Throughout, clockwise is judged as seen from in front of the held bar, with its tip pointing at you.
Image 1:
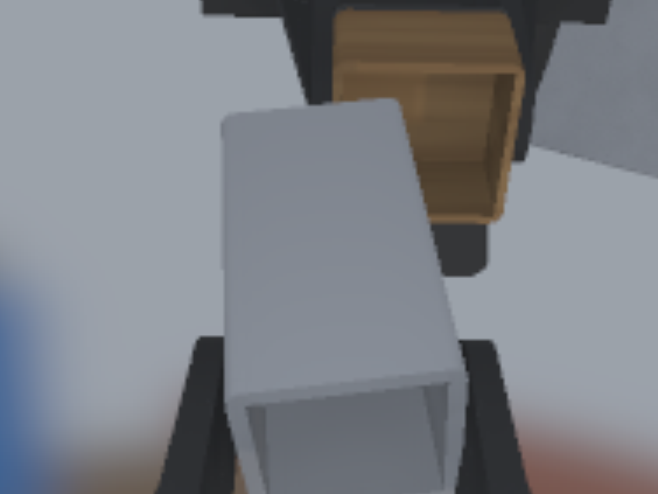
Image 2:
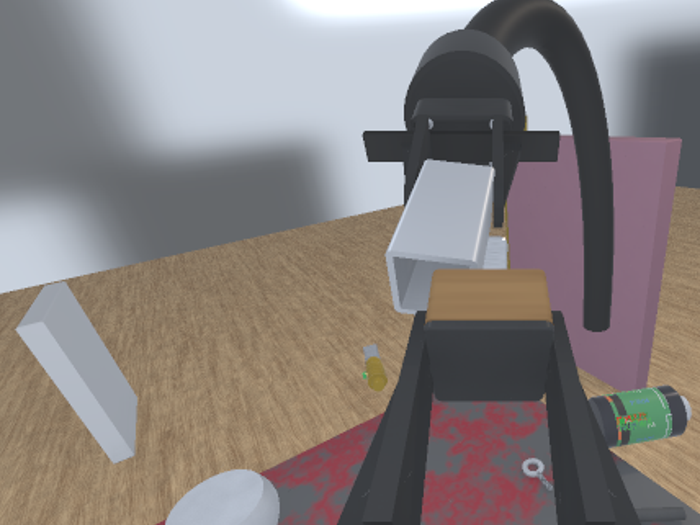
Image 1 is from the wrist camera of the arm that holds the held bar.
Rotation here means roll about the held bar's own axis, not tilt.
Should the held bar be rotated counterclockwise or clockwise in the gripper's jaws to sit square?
counterclockwise
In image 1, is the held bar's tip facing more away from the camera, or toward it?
away
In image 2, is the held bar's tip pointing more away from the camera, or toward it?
toward
